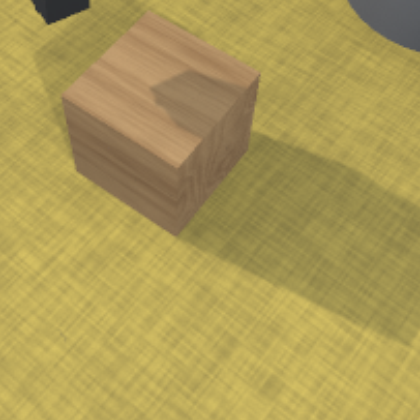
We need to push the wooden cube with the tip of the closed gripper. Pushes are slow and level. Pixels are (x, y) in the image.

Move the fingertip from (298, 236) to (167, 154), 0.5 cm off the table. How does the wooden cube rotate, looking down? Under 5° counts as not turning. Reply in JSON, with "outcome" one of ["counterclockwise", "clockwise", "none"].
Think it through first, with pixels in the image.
In the image, it goes mostly left.
The center of mass is at (162, 125). Projected to the push's height, it's at (162, 152).
The push's line passes through the center of mass.
Pushing left, through the center of mass, slides it with almost no turn.
Answer: {"outcome": "none"}
